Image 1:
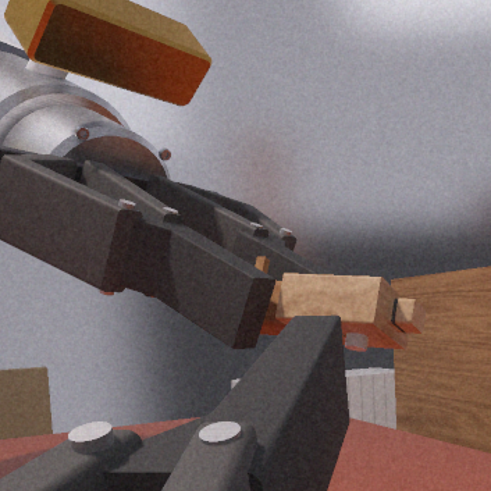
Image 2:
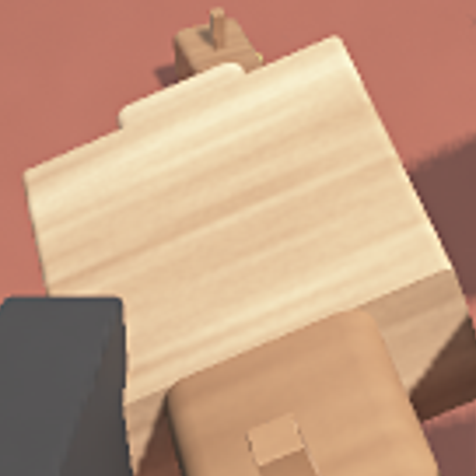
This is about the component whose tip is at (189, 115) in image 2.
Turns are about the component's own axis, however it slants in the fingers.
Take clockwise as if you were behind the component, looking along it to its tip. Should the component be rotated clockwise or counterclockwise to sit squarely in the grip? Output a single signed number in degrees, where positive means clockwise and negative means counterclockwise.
17
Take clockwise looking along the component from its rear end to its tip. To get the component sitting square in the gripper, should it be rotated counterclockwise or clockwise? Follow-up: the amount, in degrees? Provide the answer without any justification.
Clockwise, 17 degrees
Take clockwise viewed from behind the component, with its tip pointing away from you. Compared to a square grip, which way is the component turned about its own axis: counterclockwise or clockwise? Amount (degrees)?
Counterclockwise, 17 degrees
